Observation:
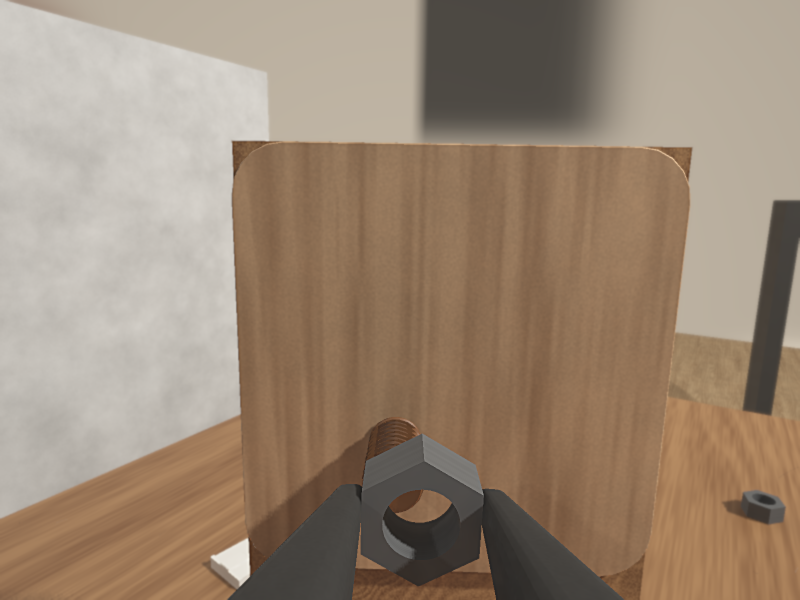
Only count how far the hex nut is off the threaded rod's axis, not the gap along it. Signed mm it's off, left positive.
-5.0 mm

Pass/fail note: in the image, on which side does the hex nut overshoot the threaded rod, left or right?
Right

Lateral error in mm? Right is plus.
5.0 mm

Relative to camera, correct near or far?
Far
